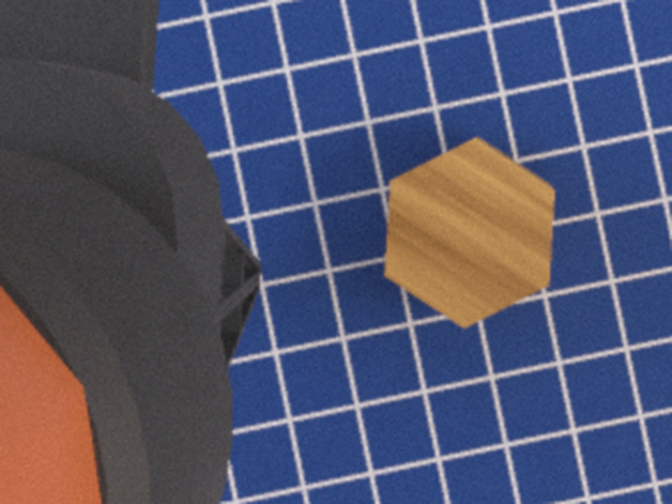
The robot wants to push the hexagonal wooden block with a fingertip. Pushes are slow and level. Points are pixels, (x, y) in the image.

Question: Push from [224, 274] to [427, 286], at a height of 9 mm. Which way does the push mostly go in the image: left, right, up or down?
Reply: right

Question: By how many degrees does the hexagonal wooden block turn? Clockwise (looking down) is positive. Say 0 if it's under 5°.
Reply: -20
